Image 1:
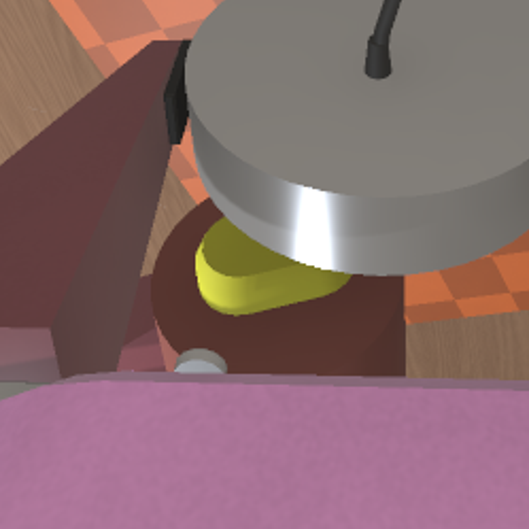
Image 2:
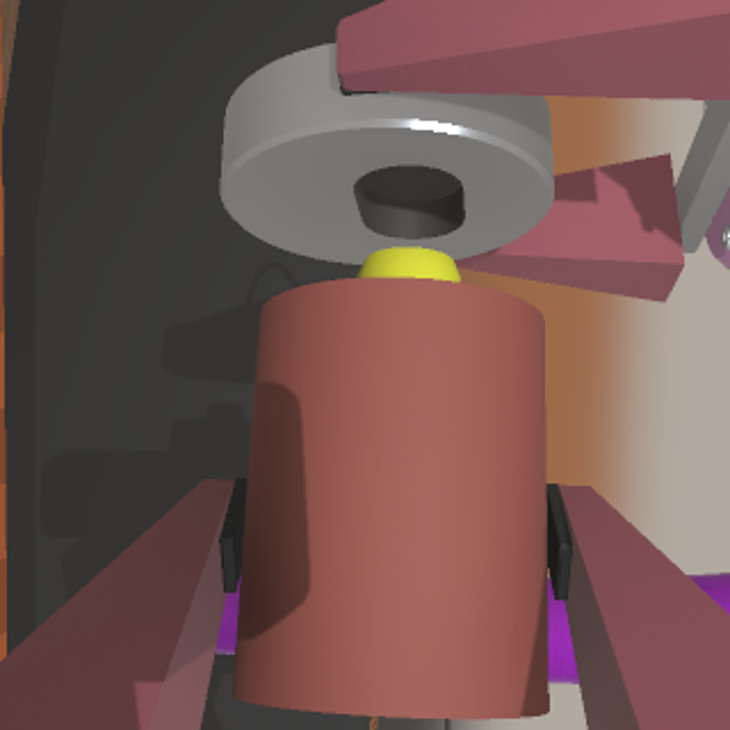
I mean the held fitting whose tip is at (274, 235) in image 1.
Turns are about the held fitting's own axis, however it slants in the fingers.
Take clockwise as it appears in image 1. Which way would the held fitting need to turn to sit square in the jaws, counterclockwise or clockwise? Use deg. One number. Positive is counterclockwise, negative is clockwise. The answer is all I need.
-10.8
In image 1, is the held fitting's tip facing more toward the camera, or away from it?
toward
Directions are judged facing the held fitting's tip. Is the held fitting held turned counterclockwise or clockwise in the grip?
counterclockwise
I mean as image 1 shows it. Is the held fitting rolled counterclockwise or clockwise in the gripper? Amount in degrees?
10.8 degrees counterclockwise
